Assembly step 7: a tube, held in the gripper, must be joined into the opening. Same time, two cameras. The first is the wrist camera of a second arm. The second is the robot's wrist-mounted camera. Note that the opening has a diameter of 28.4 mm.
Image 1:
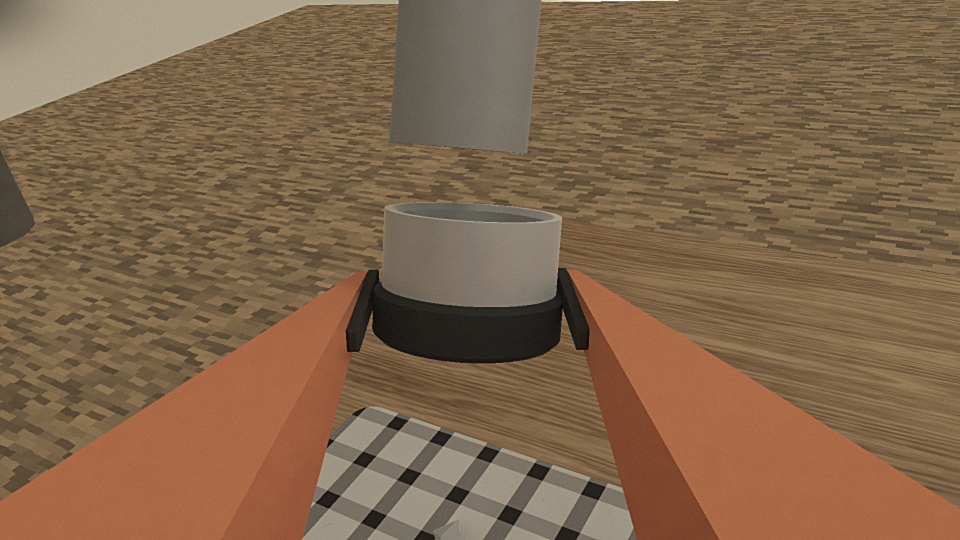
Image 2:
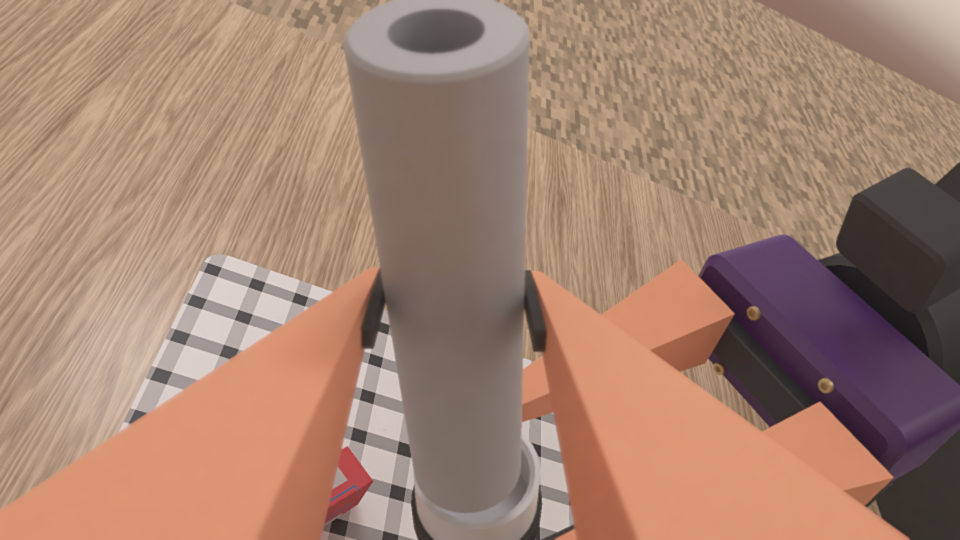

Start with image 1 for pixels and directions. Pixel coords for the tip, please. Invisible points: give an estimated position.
[458, 147]
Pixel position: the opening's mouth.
[473, 211]
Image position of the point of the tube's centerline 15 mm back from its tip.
[464, 68]
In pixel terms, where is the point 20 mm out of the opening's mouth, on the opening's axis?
[479, 104]
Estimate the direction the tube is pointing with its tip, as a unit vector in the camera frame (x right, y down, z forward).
[-0.09, 0.98, 0.16]
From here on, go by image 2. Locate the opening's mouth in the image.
[476, 469]
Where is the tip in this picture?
[467, 463]
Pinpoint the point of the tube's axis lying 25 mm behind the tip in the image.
[462, 403]
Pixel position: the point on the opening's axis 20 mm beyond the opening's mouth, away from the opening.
[477, 426]
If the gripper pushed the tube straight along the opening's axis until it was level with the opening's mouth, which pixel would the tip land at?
[467, 487]
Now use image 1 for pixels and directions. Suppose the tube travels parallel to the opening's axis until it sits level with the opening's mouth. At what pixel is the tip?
[455, 208]
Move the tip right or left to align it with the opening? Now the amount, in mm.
3.6 mm right
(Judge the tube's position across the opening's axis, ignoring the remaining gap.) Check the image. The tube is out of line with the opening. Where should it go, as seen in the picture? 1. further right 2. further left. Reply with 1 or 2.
1
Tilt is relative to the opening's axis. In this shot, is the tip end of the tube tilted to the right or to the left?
It's tilted to the left.
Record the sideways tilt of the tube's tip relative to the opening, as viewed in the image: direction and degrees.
Left, 1.5°
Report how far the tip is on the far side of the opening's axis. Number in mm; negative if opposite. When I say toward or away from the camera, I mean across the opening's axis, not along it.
4.7
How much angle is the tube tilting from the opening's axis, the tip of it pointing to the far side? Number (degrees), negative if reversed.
-1.5
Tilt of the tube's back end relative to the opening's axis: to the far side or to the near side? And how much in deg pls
1.5 deg to the far side
